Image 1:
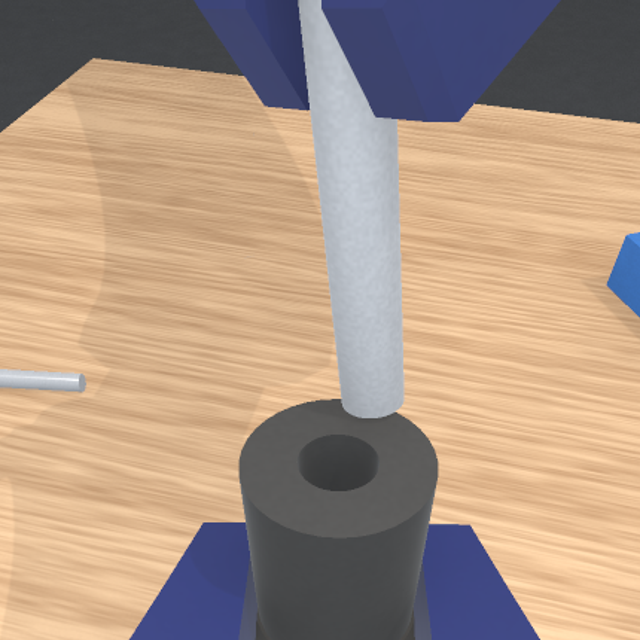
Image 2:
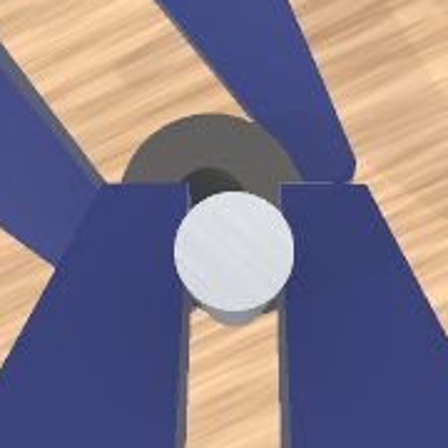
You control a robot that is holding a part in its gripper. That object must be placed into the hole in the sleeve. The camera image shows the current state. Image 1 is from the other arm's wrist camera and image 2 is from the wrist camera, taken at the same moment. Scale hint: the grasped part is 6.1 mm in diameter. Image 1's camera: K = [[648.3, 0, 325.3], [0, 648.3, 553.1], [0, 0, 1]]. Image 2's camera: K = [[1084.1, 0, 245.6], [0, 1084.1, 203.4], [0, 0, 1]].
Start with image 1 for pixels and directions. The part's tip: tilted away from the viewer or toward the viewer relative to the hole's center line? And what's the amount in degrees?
4° toward
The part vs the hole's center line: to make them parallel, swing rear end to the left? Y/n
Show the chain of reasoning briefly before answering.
Tip at x=372, y=399
20 mm back along its center line: x=357, y=175
If it were straight, that would be at x=388, y=180
The difference has a component of 30.8 px to the left
At about 13.4 px/mm, that's 30.8 / 13.4 = 2.3 mm
Its rear end leans asin(2.3 / 20) = 7° that way, so its tip points to the right
Answer: No
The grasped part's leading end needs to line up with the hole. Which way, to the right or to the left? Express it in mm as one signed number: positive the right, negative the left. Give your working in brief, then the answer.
Tip at x=372, y=399, hole at x=338, y=461
Gap along the axis ≈ 0.6 mm
Pushed straight in, it lands at x=372, y=404
Its miss has a component of 31.3 px to the right
Scale that way ≈ 10.57 px/mm
Offset = 31.3 / 10.57 = 3.0 mm
Answer: -3.0
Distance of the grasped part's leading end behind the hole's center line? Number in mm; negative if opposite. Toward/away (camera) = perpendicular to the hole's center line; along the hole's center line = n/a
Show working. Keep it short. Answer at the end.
Tip at x=372, y=399, hole at x=338, y=461
Gap along the axis ≈ 0.6 mm
Pushed straight in, it lands at x=372, y=404
Its miss has a component of 58.8 px away from the viewer
Scale that way ≈ 6.98 px/mm
Offset = 58.8 / 6.98 = 8.4 mm
Answer: 8.4
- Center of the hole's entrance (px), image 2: x=209, y=205
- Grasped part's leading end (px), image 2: x=234, y=294
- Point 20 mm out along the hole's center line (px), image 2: x=170, y=177
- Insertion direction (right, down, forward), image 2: [0.12, 0.11, 0.99]
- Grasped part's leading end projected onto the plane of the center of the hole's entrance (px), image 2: x=234, y=294
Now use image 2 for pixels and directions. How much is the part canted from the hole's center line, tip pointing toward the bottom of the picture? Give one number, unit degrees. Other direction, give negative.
1
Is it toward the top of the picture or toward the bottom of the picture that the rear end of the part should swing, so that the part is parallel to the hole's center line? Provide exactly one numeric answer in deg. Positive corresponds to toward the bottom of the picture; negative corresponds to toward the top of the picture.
1
